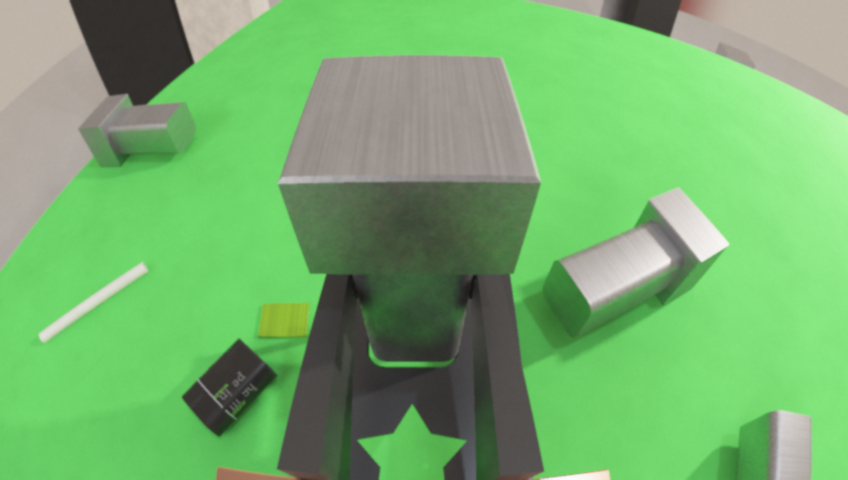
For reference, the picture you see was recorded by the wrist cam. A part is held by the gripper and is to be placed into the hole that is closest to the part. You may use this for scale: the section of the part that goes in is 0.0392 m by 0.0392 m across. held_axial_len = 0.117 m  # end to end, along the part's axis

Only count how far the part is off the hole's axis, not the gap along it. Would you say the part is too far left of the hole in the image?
No
